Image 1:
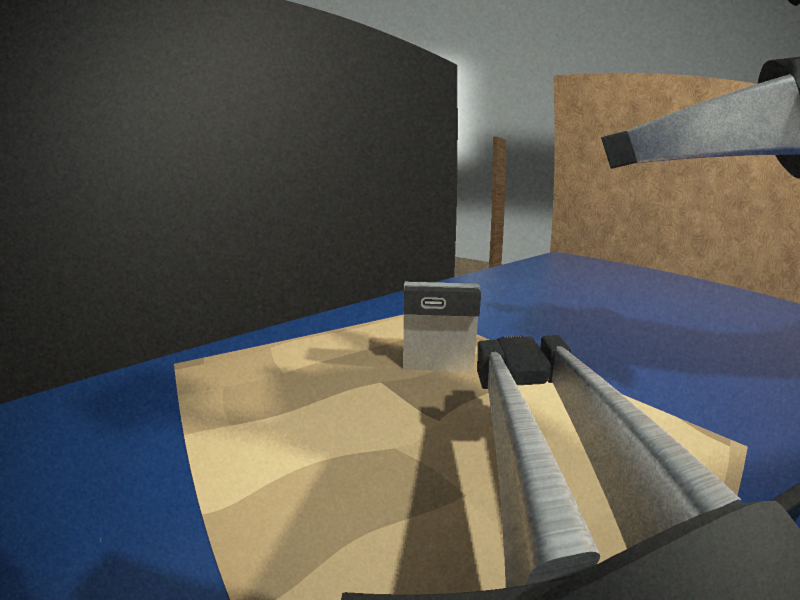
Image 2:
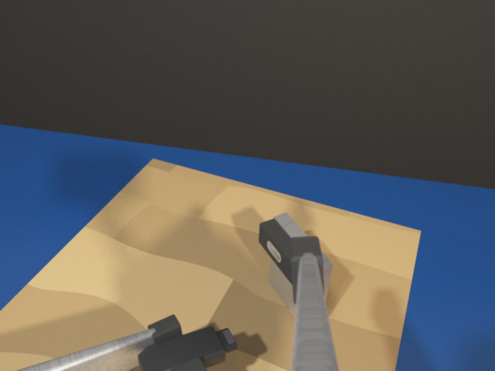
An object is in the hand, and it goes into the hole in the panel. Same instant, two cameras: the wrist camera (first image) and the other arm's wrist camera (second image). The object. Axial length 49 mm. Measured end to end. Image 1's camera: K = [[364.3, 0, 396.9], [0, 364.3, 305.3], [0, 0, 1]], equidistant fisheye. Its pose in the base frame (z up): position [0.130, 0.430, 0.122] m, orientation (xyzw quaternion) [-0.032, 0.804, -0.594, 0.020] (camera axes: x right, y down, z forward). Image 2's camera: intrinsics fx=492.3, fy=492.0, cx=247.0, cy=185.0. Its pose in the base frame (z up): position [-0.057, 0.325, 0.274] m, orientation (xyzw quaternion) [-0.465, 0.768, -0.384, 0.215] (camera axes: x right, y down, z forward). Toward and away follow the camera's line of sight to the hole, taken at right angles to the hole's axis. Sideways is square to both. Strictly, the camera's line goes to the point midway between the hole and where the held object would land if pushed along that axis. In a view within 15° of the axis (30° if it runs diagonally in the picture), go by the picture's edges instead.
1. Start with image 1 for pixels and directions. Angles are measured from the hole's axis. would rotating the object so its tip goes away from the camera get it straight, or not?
no
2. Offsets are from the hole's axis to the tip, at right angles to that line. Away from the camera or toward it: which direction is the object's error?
Away from the camera.
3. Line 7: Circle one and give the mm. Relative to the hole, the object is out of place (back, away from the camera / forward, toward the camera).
Back, away from the camera, 18.8 mm
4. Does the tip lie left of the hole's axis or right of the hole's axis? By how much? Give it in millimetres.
37.6 mm right
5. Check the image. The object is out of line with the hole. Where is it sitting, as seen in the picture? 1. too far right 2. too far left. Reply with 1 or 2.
1
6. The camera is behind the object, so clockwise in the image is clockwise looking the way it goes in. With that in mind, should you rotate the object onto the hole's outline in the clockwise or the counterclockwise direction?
Rotate it in the clockwise direction.
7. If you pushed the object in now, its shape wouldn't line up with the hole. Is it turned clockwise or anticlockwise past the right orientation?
It's turned anticlockwise past it.
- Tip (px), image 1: (512, 340)
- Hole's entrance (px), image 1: (433, 303)
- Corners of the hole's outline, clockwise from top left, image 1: (422, 298), (444, 299), (444, 307), (422, 306)
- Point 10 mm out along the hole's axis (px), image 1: (433, 307)
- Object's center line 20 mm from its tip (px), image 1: (519, 353)
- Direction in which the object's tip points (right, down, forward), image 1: [0.13, -0.23, 0.96]
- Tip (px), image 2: (232, 338)
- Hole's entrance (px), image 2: (273, 251)
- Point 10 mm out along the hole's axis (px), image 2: (259, 256)
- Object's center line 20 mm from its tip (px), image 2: (196, 350)
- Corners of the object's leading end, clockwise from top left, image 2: (227, 326), (237, 344), (237, 351), (227, 332)
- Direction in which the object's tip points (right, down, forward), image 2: [0.90, -0.19, 0.39]
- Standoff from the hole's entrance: 49.9 mm
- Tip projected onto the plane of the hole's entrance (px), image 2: (310, 304)
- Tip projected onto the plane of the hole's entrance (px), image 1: (496, 311)
